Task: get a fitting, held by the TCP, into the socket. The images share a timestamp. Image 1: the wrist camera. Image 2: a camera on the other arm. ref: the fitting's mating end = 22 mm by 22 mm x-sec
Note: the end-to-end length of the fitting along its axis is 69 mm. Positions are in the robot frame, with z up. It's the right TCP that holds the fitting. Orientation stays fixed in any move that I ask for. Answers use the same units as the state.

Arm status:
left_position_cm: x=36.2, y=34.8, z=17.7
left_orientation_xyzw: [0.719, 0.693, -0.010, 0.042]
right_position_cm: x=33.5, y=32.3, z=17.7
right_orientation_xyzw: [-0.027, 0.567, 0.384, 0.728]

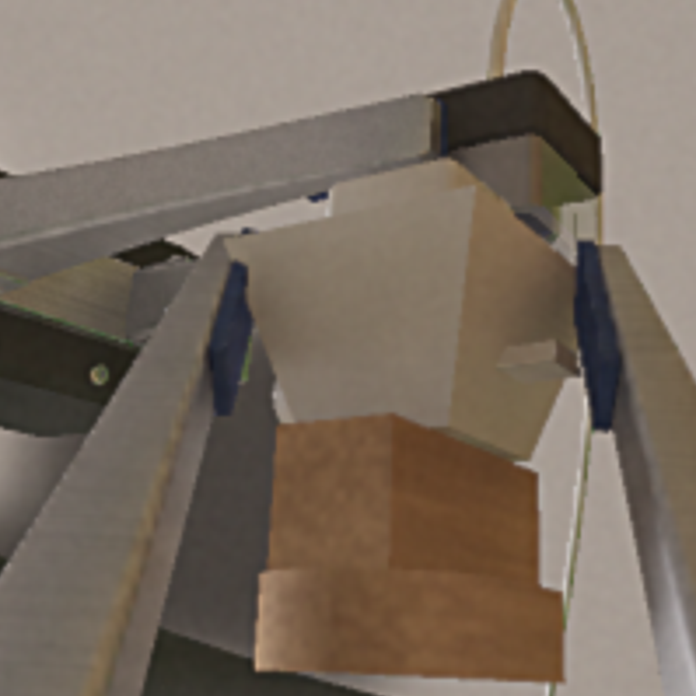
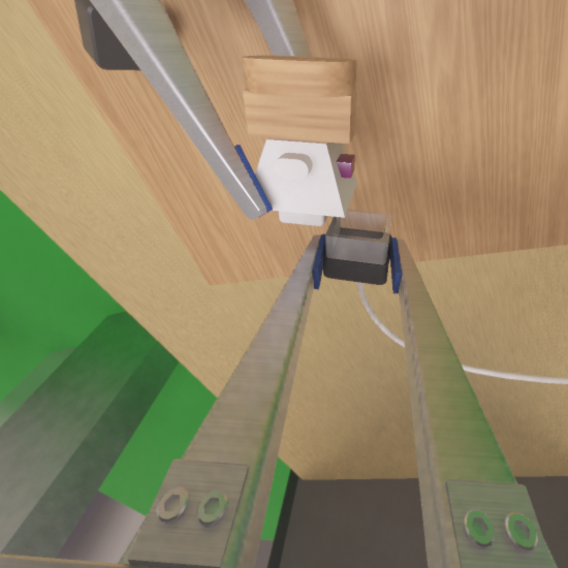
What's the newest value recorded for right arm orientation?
[-0.027, 0.567, 0.384, 0.728]

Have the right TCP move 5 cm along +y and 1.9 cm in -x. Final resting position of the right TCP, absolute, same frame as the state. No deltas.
x=31.6, y=37.3, z=17.7
